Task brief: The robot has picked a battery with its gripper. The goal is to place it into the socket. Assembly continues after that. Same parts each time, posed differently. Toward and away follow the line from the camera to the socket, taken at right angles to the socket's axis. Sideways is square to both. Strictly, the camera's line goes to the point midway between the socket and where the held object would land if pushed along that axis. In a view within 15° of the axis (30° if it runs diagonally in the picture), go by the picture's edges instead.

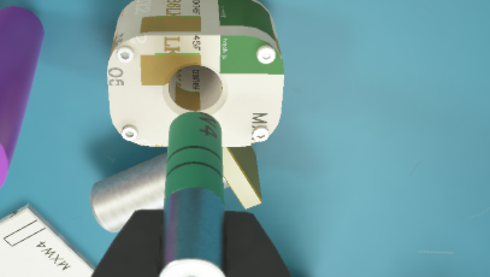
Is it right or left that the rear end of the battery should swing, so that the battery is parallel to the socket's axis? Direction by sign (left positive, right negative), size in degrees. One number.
-1
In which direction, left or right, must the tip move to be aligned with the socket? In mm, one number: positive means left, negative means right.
0
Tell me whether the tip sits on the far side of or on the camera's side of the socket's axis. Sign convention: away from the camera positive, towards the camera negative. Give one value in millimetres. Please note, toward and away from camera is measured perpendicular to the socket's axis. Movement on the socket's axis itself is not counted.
4
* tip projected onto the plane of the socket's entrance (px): (195, 102)

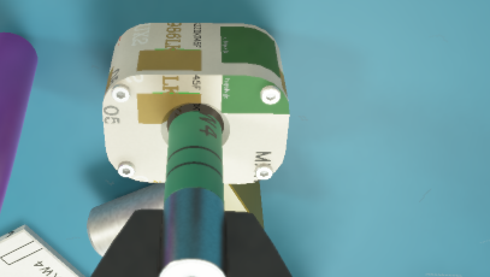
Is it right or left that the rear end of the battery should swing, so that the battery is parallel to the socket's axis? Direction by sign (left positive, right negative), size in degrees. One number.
0
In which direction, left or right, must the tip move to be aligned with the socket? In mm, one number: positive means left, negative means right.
0
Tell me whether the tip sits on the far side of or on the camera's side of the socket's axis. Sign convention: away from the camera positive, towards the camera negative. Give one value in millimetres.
0
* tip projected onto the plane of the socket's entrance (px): (195, 130)

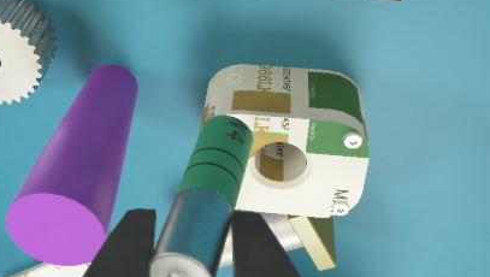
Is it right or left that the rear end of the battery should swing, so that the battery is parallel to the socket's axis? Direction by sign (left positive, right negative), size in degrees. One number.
-7
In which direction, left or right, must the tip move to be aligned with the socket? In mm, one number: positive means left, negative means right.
-15
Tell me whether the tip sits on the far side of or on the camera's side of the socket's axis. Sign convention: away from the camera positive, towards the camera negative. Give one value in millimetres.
-19
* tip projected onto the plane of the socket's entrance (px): (230, 109)

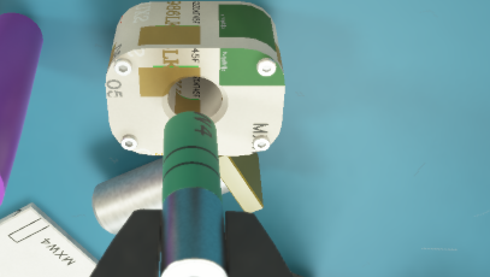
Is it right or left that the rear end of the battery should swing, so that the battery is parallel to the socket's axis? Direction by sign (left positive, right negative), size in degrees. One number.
2
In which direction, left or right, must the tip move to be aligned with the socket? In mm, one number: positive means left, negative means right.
-1
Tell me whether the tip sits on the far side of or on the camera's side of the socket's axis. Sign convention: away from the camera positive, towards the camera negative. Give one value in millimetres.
2
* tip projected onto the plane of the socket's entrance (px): (190, 107)

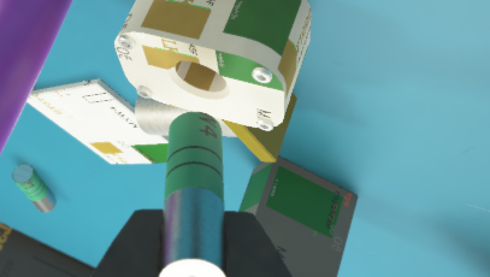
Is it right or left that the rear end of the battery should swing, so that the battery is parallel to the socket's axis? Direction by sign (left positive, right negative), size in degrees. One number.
13
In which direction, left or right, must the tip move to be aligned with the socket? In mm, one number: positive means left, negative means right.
5
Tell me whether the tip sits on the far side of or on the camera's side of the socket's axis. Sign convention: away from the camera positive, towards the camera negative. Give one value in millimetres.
-2
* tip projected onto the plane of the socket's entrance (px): (214, 84)

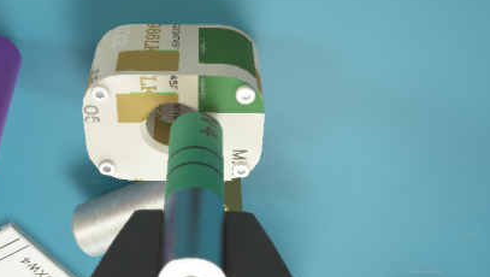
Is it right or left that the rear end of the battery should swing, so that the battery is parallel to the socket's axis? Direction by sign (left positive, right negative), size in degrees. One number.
0
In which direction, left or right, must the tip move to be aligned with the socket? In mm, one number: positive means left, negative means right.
6
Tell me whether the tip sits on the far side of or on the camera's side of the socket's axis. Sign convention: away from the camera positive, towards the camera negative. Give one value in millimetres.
-2
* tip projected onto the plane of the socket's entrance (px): (196, 122)

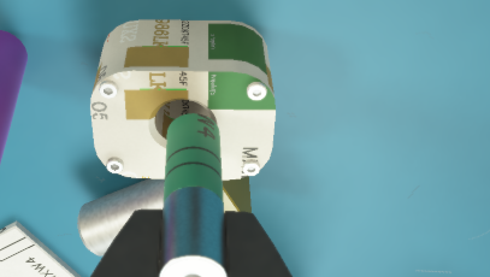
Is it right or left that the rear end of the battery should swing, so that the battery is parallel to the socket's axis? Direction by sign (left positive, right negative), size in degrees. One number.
1
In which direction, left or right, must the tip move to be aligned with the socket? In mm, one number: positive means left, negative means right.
3
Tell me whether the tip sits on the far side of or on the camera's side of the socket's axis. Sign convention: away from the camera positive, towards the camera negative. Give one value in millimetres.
1
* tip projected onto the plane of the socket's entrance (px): (193, 129)

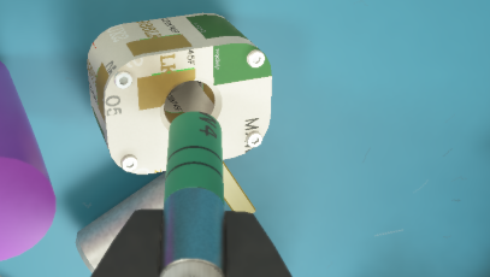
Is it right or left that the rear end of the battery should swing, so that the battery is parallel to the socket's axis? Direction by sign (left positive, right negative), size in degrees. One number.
-21
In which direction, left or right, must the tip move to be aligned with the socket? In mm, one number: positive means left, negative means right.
-3
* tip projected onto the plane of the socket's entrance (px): (181, 111)
